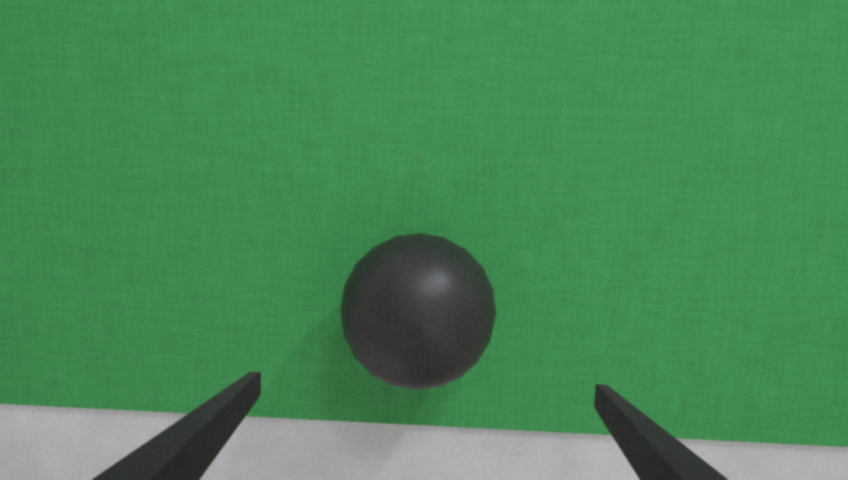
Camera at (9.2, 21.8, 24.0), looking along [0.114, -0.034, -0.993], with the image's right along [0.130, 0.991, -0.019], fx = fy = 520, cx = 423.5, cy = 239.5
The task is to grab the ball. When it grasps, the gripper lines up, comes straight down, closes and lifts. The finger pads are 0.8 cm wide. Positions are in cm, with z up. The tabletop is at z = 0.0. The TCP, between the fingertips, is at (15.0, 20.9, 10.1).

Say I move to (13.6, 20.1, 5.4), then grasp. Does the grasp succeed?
No

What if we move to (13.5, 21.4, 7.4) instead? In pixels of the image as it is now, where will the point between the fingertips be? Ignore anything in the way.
(437, 309)

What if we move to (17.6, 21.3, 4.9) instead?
(447, 398)

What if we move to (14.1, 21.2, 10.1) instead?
(435, 357)

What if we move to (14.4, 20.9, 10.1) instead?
(424, 369)

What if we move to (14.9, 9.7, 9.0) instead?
(66, 414)

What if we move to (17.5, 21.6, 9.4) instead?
(461, 456)
